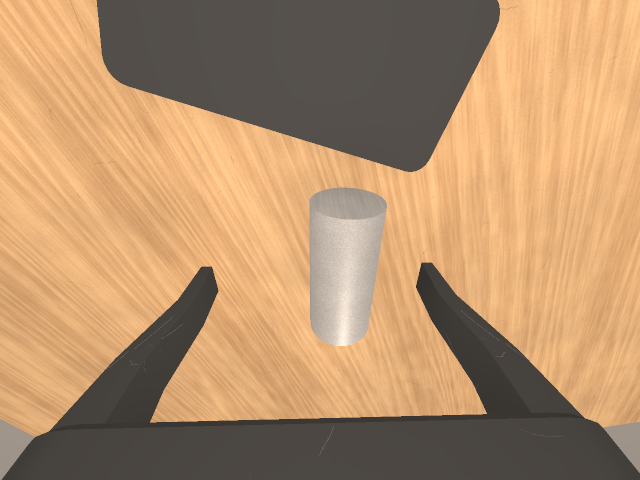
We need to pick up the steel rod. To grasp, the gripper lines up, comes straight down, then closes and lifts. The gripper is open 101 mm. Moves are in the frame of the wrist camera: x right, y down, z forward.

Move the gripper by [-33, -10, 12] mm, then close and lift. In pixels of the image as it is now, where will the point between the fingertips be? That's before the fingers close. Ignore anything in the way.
[256, 256]

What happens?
A finger hits the steel rod on the way in.

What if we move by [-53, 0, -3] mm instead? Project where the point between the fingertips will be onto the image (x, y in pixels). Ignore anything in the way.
[208, 278]
